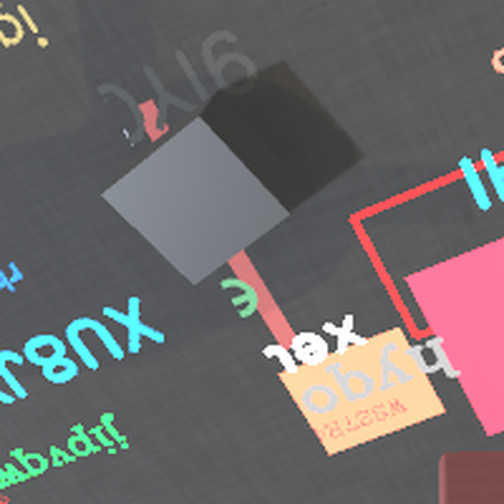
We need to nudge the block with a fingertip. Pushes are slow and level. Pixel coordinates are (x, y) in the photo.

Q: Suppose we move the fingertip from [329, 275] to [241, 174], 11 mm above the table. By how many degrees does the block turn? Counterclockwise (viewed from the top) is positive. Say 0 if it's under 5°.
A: 37
